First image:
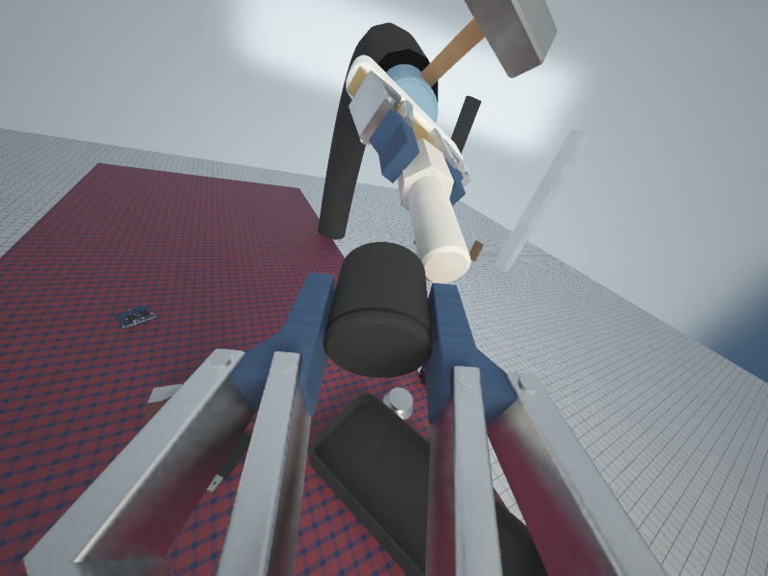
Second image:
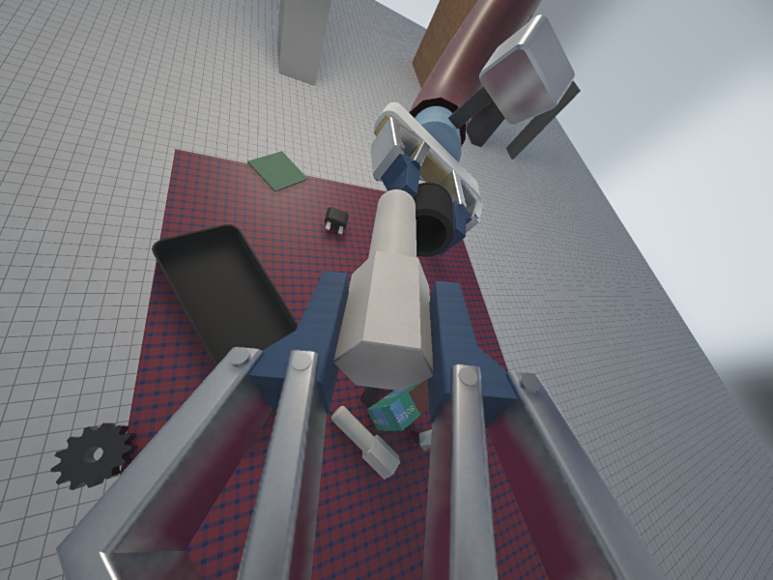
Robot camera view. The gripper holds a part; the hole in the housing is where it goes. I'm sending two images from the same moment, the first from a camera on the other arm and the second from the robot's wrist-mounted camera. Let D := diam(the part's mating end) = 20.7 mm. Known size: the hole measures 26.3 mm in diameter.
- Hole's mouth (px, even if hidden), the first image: (382, 276)
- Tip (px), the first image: (445, 268)
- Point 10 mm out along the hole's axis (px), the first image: (384, 260)
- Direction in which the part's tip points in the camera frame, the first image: [0.02, 0.75, -0.66]
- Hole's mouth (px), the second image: (424, 234)
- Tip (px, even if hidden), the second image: (396, 206)
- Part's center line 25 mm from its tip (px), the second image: (394, 232)
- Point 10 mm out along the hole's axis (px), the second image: (423, 244)
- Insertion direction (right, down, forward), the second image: [0.15, -0.71, 0.69]
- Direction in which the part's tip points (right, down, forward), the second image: [0.06, -0.72, 0.69]
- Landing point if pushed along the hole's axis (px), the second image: (397, 203)
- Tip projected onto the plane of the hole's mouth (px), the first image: (446, 273)
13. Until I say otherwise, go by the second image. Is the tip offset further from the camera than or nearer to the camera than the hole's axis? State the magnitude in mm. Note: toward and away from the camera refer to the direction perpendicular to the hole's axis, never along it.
17.3 mm nearer
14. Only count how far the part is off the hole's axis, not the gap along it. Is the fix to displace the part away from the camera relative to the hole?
Yes
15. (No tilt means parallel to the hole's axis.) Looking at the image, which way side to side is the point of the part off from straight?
Left
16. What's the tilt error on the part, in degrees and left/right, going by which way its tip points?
5° left
